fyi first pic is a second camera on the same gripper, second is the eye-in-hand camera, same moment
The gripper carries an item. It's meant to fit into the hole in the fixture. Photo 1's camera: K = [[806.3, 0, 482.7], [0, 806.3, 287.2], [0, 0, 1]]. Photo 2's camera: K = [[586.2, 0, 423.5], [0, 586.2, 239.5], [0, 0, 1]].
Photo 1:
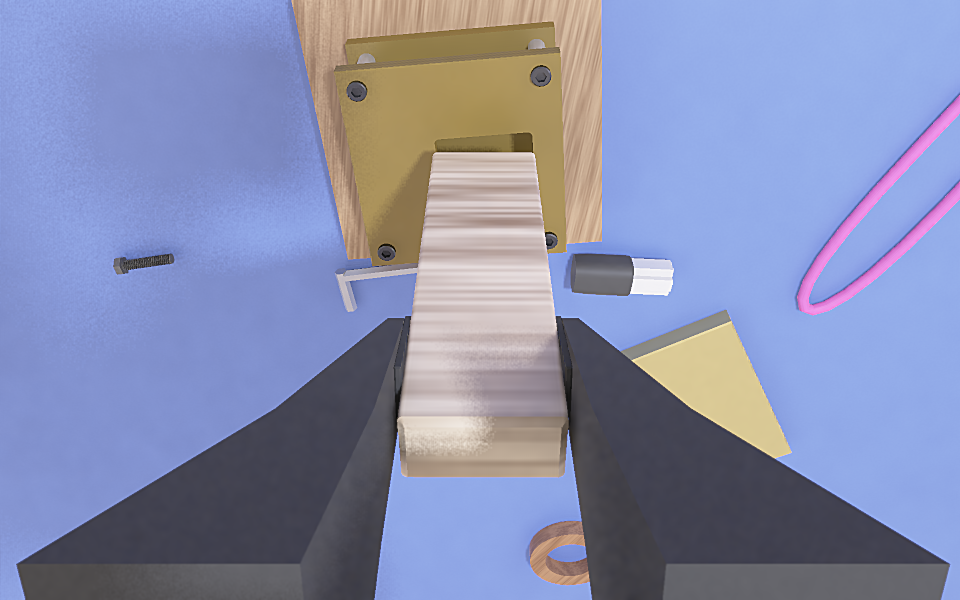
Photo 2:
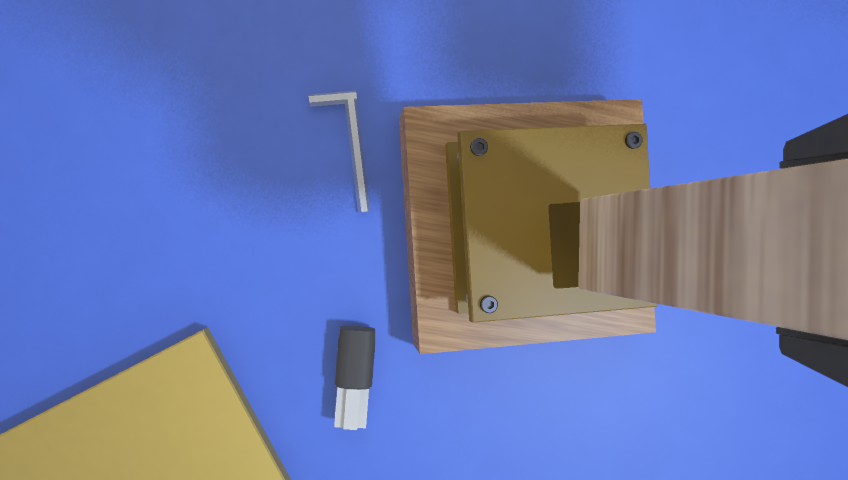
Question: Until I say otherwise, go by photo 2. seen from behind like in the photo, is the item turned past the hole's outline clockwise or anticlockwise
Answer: clockwise
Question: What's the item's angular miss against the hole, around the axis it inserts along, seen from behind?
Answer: 5 degrees clockwise
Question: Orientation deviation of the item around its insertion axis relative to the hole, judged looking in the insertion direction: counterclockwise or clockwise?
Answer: clockwise
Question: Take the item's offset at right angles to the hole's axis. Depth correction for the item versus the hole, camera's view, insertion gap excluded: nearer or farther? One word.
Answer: nearer
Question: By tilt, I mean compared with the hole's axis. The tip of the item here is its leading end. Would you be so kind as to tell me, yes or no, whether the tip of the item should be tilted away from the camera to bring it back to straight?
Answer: Yes
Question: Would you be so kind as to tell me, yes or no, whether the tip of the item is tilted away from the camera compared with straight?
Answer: No
